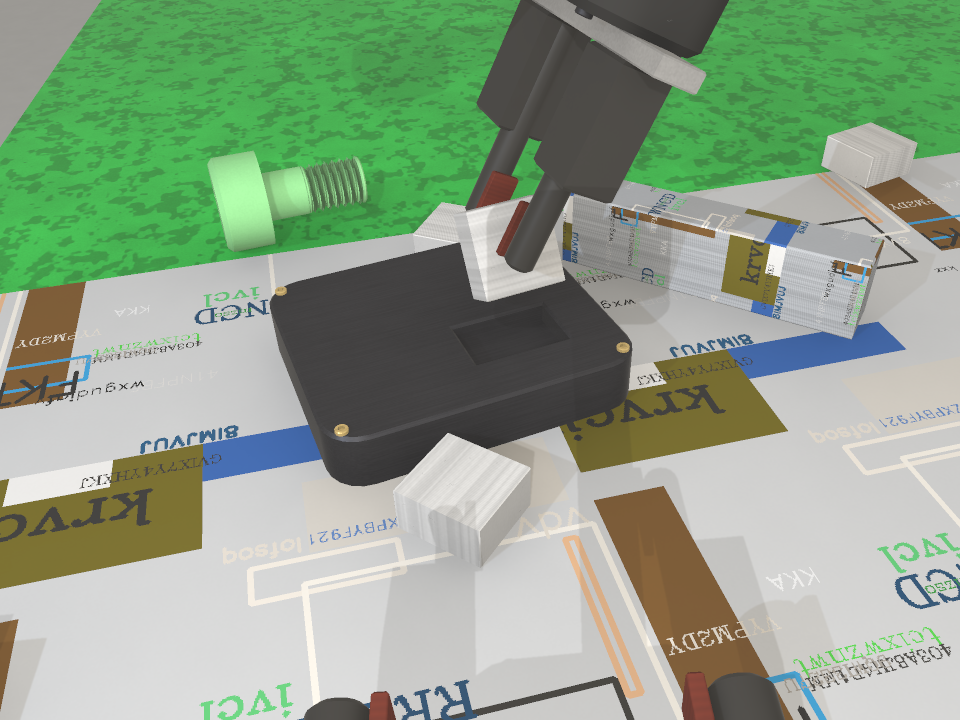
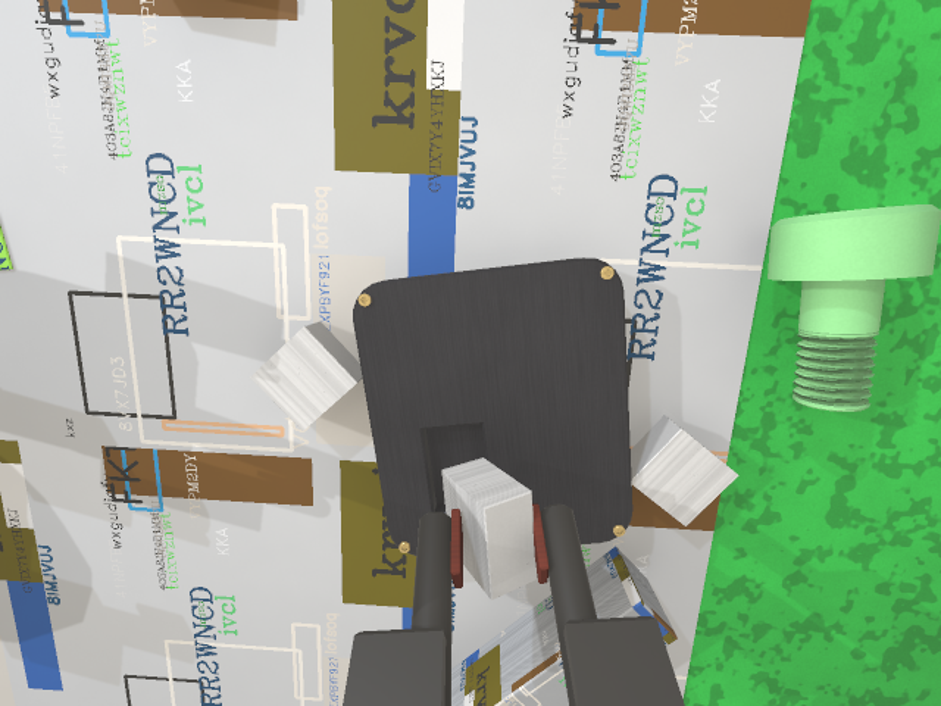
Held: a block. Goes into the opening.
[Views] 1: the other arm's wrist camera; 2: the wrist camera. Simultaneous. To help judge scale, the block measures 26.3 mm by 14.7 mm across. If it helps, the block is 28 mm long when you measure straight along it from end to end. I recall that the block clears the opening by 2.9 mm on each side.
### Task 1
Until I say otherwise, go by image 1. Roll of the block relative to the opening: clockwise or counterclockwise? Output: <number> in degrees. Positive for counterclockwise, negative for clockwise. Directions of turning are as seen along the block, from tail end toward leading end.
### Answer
-2
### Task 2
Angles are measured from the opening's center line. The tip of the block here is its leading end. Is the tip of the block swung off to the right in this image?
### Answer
Yes.
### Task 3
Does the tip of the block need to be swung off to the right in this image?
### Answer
No.
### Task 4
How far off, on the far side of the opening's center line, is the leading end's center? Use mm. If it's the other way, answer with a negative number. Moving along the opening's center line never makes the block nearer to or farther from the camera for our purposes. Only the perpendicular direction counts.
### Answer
+4.6
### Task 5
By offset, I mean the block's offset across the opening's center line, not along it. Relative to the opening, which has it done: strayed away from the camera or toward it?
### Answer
away
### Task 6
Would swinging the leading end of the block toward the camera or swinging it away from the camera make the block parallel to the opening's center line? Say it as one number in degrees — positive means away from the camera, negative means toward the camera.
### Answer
+26
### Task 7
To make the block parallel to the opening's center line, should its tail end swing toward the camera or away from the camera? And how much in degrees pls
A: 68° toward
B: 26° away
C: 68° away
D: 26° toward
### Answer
D
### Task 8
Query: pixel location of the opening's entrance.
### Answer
(510, 332)
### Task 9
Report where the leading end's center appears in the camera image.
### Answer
(519, 290)
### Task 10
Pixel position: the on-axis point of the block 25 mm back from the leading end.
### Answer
(501, 212)
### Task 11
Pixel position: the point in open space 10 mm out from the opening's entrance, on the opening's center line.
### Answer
(510, 306)
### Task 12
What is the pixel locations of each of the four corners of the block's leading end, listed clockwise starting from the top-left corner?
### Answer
(473, 299), (548, 279), (565, 280), (487, 302)
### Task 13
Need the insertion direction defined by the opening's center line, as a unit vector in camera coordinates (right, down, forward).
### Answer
[0.03, 0.78, 0.62]
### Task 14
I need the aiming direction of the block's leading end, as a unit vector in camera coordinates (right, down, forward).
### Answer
[0.23, 0.95, 0.19]
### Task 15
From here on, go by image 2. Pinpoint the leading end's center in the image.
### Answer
(466, 501)
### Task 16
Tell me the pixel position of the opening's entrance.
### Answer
(457, 470)
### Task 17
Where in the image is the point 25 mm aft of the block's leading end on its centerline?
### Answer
(506, 540)
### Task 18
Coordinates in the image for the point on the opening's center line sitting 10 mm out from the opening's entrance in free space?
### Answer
(455, 485)
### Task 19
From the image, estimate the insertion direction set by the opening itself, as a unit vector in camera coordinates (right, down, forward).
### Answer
[0.03, -0.20, 0.98]
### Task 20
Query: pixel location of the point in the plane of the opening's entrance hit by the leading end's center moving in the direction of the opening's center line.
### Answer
(467, 481)
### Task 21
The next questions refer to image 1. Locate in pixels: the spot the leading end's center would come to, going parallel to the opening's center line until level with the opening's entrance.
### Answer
(519, 323)
